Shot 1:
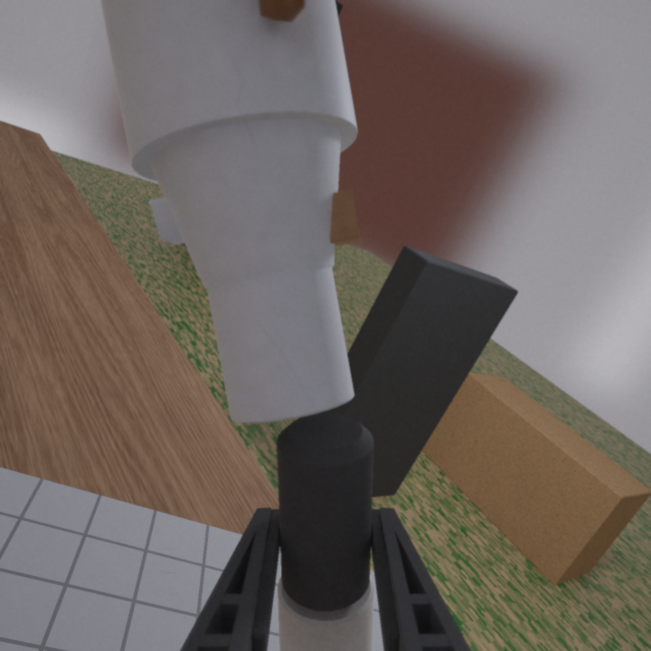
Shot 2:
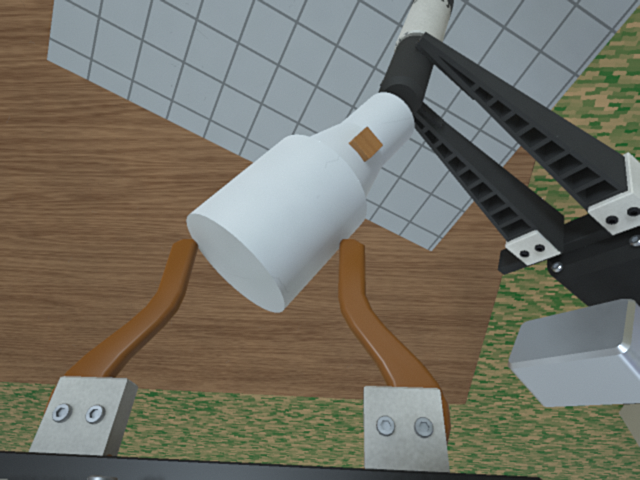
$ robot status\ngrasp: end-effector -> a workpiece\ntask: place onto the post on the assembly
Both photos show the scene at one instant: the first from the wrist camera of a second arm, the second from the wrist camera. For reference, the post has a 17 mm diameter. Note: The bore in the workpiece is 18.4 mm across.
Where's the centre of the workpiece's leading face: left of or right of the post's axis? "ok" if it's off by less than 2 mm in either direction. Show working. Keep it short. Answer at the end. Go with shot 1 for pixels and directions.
Leading end at [292, 407], post at [325, 430]
Gap along the axis ≈ 5.1 mm
Pushed straight on, it lands at [293, 433]
Its miss has a component of 31.6 px left
Scale that way ≈ 5.76 px/mm
Offset = 31.6 / 5.76 = 5.5 mm
=> Left
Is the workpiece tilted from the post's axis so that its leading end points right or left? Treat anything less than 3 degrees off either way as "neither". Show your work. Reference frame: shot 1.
Leading end at [292, 407]
50 mm back along its center line: [240, 113]
If it were straight, that would be at [285, 88]
The difference has a component of 52.6 px left
At about 6.52 px/mm, that's 52.6 / 6.52 = 8.1 mm
Its rear end leans asin(8.1 / 50) = 9° that way, so its leading end points right
=> Right
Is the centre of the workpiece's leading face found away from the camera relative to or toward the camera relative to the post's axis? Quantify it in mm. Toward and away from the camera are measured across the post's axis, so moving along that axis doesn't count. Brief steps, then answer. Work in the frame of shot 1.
Shot 1: leading end at [292, 407], post at [325, 430]
Shot 2: leading end at [389, 118], post at [399, 99]
Let g be the gap along the axis, d the offset away from shot 1's camera, and s the offset to the right in shot 1
s ≈ -5.5 mm
In shot 1 it looks 3.9 mm out along the axis: 0.87 g + 0.49 d + 0.02 s = 3.9
In shot 2 it looks -1.1 mm across the axis (right is positive): -0.93 d + 0.36 s = -1.1
Solving: g = 5.1 mm, d = -0.9 mm
=> Toward, 0.9 mm
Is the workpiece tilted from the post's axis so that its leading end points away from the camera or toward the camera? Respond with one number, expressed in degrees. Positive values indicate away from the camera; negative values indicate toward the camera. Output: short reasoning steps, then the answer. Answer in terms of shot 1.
If it were straight, the workpiece would be seen about 63° from end-on
It's seen about 80° from end-on
Its rear end leans 80 - 63 = 17° away from the camera, so its leading end points toward the camera
=> -17
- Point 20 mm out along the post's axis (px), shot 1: [324, 321]
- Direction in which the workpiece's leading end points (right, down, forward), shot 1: [0.17, 0.98, 0.04]
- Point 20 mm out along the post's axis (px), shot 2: [387, 133]
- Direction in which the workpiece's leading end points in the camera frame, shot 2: [0.61, -0.64, 0.46]
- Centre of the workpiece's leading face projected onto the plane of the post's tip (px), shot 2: [392, 110]
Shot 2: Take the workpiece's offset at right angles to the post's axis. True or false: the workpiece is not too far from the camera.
False
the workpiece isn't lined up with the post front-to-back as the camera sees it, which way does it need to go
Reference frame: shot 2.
forward, toward the camera
